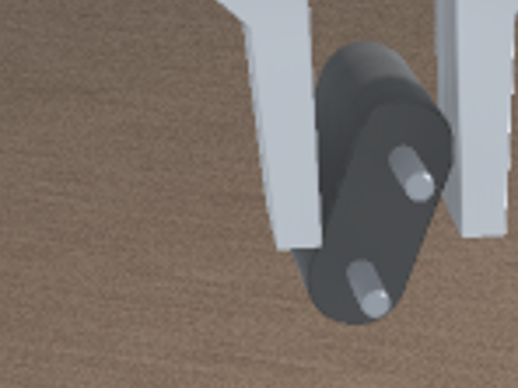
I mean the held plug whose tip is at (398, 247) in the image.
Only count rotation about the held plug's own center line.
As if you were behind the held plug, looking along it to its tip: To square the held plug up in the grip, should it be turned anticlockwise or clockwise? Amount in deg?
clockwise, 22°
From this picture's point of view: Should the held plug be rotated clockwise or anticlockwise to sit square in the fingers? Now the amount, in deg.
anticlockwise, 22°
